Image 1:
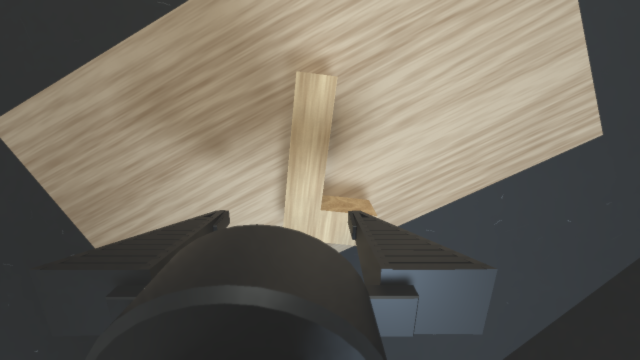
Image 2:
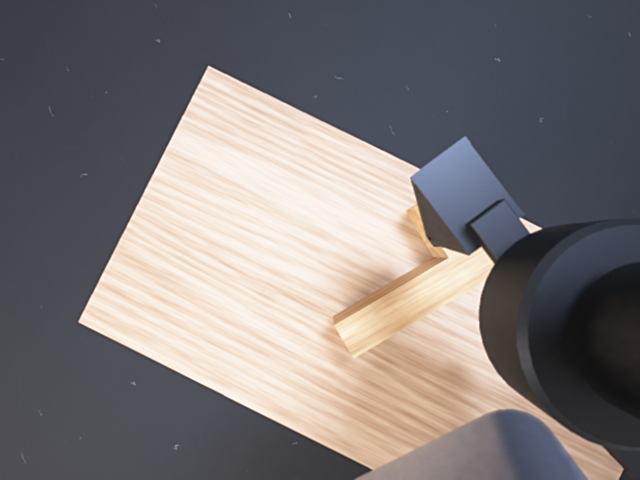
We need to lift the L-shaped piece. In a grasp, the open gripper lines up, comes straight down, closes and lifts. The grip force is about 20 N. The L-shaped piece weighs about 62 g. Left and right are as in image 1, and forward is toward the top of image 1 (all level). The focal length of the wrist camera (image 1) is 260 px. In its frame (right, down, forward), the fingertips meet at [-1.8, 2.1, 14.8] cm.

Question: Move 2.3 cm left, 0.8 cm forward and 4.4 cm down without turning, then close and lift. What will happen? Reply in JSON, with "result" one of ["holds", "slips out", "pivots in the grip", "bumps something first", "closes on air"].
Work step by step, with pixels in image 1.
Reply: Open fingertips: [216, 180] and [309, 180]
Their height above the table: 0.9 cm
Way in: a finger hits the L-shaped piece at [311, 195].
Answer: {"result": "bumps something first"}
